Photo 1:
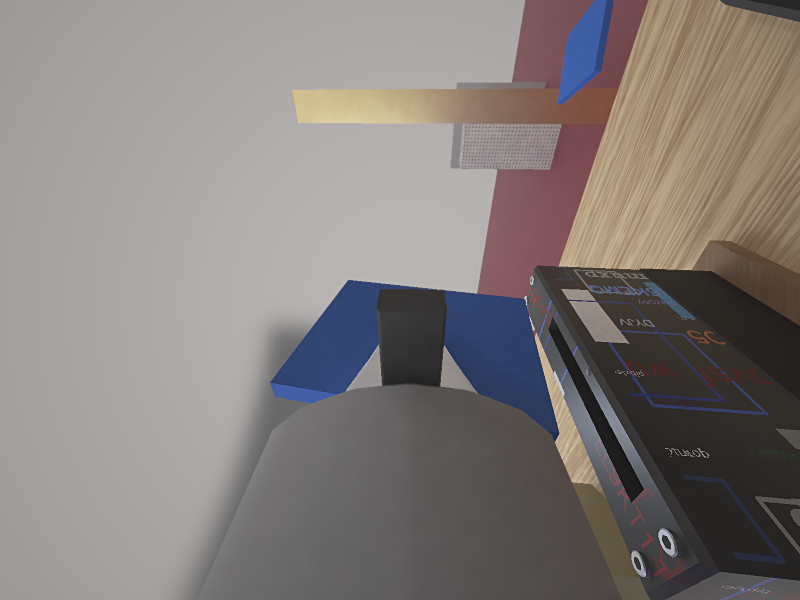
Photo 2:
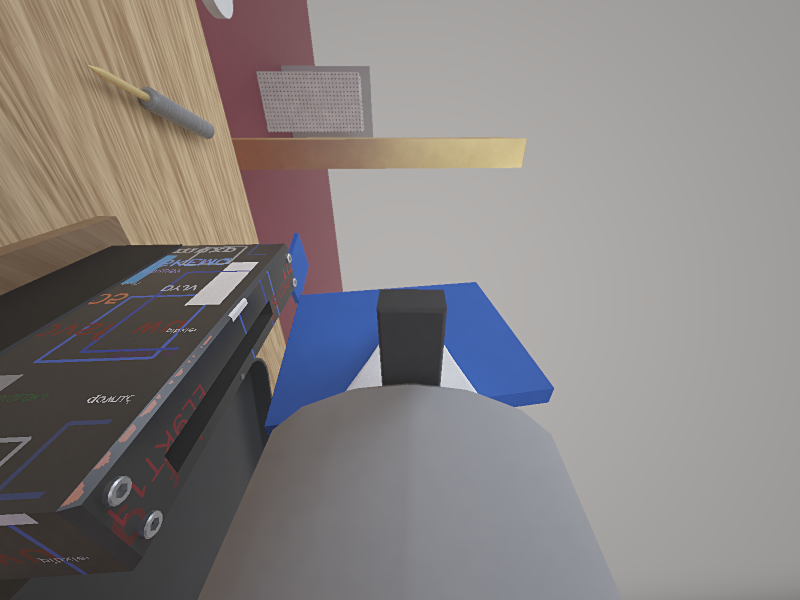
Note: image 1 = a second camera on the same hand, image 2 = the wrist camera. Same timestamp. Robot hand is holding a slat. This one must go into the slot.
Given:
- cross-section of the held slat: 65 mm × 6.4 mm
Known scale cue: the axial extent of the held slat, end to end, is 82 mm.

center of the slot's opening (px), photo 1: (581, 385)
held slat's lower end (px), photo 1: (535, 354)
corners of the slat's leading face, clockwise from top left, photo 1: (524, 298), (560, 433), (552, 447), (521, 310)
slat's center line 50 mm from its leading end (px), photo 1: (396, 336)
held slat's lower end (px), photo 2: (288, 350)
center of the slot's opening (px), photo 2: (236, 362)
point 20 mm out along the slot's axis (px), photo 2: (299, 360)
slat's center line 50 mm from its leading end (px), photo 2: (426, 336)
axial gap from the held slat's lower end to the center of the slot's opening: 13 mm
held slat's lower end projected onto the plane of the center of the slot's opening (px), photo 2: (250, 351)
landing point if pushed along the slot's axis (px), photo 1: (574, 357)

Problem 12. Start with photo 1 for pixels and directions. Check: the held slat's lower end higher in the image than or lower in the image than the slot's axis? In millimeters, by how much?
higher, 9 mm

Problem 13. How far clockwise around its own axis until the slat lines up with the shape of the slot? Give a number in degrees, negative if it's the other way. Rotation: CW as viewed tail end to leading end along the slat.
1.4

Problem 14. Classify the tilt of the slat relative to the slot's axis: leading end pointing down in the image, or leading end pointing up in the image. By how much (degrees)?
down, 4.5°

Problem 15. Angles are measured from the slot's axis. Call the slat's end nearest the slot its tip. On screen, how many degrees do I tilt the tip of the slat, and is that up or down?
4.5°, up

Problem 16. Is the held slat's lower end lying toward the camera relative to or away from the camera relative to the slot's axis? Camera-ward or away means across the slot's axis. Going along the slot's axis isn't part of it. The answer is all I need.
away

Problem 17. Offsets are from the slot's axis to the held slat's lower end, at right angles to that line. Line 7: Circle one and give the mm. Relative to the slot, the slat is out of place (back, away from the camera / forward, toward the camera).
Back, away from the camera, 4 mm

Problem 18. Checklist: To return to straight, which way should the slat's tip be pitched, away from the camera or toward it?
The tip should be pitched 4.1° away from the camera.

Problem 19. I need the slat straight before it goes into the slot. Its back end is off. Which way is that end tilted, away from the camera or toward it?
Away from the camera.
